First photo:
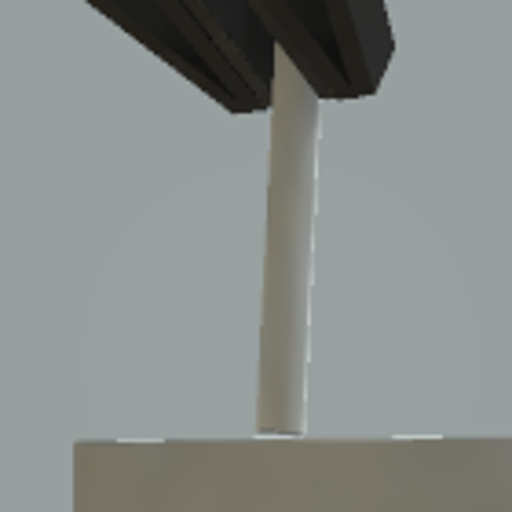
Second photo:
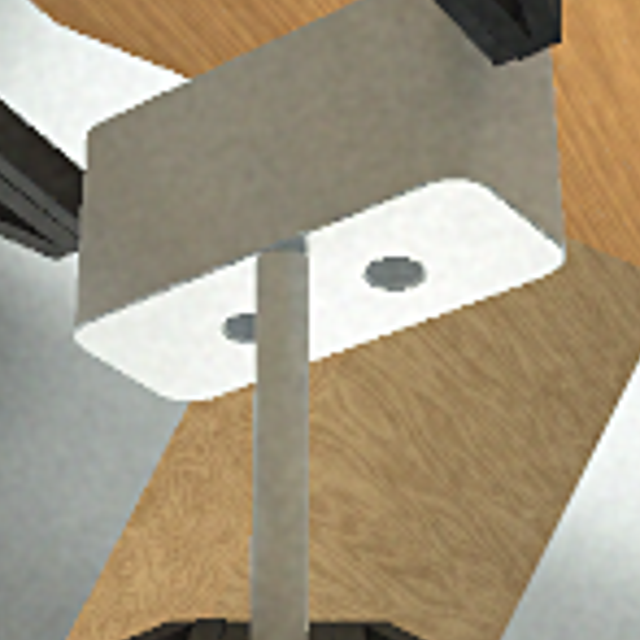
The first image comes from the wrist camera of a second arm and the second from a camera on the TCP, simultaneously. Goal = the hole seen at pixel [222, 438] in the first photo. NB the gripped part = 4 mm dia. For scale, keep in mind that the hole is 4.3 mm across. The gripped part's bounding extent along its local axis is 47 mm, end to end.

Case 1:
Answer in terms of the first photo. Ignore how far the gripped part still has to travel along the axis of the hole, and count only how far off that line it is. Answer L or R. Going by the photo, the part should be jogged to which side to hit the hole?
L
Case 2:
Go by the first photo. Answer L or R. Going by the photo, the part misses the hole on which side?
R
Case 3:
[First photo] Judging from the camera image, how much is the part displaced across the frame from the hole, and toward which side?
4.8 mm toward the right
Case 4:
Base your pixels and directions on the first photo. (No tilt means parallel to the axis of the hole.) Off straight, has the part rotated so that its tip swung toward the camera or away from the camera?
Toward the camera
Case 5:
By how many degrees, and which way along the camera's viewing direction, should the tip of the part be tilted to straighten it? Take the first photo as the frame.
4° away from the camera
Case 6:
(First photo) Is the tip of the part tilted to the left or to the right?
The tip is tilted to the left.
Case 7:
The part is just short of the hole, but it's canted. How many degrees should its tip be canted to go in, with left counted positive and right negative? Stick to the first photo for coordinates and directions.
-4°
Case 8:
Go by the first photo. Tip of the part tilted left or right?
Left
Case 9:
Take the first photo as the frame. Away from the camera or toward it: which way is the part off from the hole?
toward
